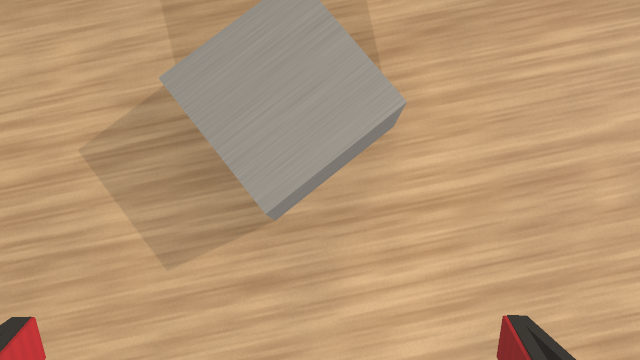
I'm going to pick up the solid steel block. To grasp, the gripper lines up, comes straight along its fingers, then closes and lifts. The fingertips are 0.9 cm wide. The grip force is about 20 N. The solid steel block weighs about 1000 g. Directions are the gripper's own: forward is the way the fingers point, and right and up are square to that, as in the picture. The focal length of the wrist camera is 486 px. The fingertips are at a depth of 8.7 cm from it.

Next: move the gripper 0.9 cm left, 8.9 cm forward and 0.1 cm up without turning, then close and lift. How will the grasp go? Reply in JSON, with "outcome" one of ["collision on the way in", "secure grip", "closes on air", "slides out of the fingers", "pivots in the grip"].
{"outcome": "slides out of the fingers"}
